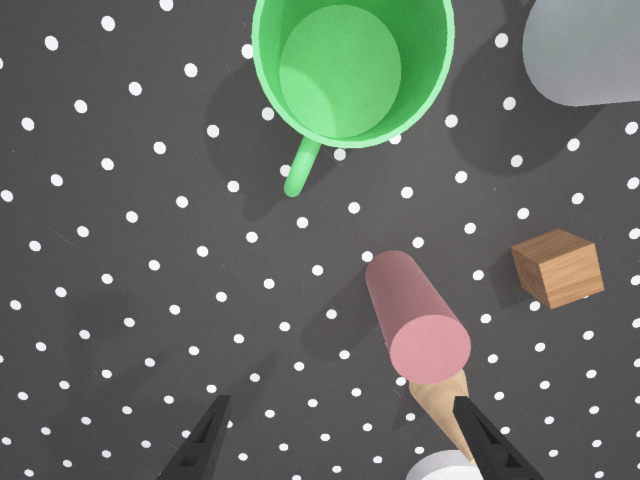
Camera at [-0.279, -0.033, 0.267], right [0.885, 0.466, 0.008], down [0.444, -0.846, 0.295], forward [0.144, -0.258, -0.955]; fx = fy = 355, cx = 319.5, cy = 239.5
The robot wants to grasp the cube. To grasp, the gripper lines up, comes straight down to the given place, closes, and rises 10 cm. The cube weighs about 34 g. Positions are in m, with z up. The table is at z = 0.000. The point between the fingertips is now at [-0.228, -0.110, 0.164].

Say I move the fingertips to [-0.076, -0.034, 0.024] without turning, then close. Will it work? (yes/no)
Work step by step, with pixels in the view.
Open fingertips: [506, 266] and [613, 266]
Their height above the table: 0.024 m
Way in: clear.
The fingers overlap it by 0.014 m from their tips.
Width at the pads: 0.044 m
Once gripped, the pads press on it about 20° from head-on.
Weight: about 34 g
Center of mass: [554, 267], 0.003 m horizontally from the middle of where it's gripped
The pads can hold that.
Answer: yes

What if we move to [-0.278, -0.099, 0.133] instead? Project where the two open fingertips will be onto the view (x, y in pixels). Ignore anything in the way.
[146, 281] and [339, 283]

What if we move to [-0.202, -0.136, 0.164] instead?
[266, 477] and [471, 477]
